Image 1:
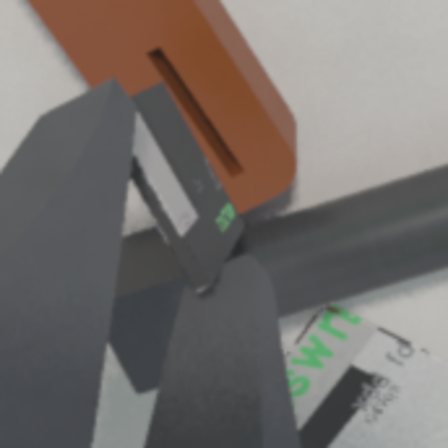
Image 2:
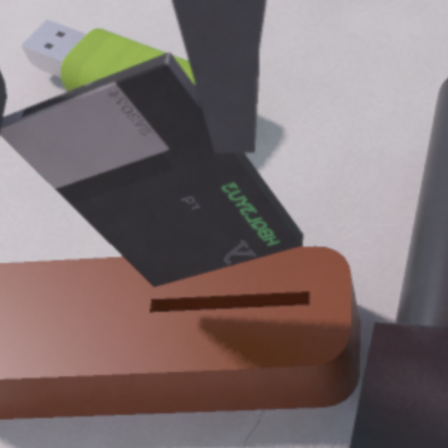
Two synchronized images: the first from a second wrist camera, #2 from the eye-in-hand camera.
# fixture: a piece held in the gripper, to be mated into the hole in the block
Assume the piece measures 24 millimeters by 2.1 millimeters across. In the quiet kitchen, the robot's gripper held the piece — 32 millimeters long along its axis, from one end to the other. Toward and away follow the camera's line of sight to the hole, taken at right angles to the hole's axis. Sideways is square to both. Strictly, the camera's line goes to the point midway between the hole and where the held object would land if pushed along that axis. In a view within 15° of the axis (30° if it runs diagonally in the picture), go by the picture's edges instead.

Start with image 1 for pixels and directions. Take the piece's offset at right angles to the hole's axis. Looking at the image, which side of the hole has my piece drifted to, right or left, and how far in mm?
Right, 1 mm
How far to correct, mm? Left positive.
1 mm
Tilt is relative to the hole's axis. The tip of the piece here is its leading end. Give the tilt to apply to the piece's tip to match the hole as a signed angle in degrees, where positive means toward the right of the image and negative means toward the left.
-8°
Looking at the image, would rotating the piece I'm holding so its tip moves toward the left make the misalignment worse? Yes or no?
No
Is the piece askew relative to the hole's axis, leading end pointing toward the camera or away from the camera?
away
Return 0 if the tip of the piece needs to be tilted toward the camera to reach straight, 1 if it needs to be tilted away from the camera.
0
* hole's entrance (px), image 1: (196, 114)
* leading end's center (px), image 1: (198, 156)
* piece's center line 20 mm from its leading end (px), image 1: (172, 182)
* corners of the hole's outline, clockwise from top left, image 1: (145, 53), (159, 46), (245, 171), (231, 178)
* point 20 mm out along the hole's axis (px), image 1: (185, 178)
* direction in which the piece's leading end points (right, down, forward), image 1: [0.06, -0.15, 0.99]
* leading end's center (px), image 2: (227, 262)
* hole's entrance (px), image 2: (229, 301)
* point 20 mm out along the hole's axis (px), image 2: (194, 219)
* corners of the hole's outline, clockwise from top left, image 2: (151, 298), (310, 291), (309, 305), (149, 312)
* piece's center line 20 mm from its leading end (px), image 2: (142, 164)
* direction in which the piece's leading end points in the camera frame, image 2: [0.41, 0.52, 0.75]
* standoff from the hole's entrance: 10 mm
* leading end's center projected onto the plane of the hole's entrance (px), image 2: (243, 301)
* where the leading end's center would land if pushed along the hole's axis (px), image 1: (203, 125)
